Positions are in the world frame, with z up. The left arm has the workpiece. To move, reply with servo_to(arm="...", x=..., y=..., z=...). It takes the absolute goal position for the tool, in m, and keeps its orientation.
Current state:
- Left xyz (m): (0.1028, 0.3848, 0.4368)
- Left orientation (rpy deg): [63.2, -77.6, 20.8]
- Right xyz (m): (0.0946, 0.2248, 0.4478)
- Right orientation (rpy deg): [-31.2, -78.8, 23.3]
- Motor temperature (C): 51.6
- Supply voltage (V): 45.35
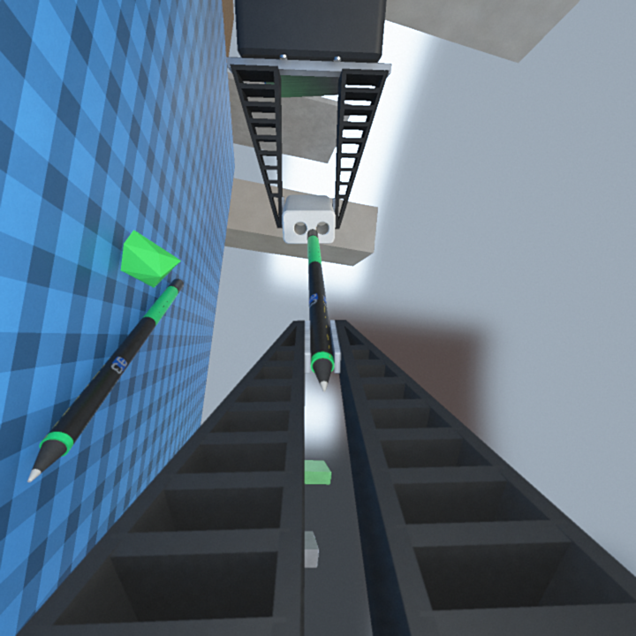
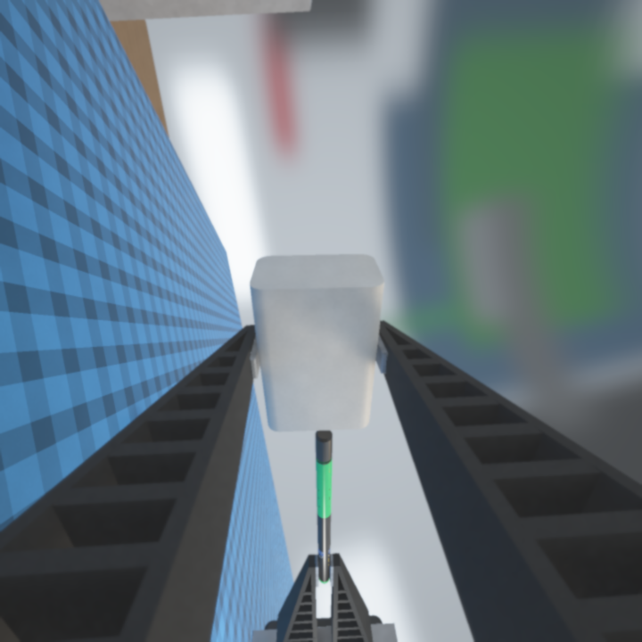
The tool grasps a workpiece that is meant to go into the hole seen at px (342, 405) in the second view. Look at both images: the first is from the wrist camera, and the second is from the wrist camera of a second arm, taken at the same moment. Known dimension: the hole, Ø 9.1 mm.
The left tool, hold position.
servo_to(arm="left", x=0.1028, y=0.3848, z=0.4368)
